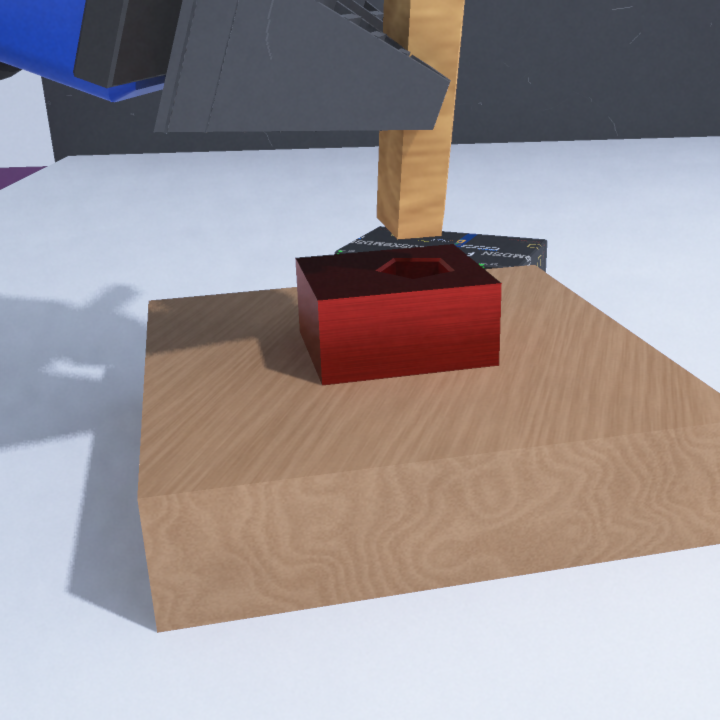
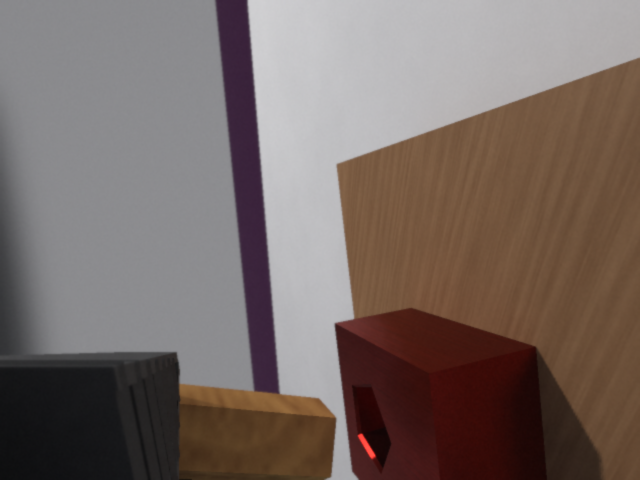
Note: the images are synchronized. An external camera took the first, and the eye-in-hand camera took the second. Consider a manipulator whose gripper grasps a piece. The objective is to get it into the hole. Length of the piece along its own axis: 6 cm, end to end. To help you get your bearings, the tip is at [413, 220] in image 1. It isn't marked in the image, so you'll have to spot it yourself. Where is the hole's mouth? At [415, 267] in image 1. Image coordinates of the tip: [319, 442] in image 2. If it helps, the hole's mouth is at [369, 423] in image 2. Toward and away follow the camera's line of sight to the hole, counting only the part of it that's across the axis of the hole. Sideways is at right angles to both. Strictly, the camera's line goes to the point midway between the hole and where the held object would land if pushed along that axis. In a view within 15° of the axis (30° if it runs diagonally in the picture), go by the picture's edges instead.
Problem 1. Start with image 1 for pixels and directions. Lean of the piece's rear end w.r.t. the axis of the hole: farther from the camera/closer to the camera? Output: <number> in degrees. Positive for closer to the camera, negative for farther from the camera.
19
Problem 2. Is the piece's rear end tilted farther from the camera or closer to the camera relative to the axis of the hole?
closer
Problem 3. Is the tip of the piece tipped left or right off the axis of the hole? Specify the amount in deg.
4° left
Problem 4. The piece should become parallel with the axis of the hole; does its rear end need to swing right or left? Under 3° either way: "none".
left
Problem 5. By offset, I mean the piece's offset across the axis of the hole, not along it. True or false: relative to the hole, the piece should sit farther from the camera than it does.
False
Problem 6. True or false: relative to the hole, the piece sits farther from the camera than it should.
True
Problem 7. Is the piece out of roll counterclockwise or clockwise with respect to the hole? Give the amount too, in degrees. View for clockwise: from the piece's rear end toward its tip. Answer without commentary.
20° clockwise
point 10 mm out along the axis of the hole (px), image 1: [415, 225]
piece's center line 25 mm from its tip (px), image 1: [419, 121]
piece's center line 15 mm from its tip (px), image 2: [244, 437]
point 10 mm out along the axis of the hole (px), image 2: [323, 436]
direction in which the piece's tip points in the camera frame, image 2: [0.92, 0.20, 0.34]
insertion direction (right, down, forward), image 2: [0.94, -0.14, 0.31]
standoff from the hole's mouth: 11 mm
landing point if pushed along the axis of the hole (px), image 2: [370, 428]
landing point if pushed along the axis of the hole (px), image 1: [413, 266]
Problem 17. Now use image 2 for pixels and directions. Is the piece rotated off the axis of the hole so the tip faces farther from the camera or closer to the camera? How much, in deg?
10° farther
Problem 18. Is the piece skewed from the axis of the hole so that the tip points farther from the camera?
yes
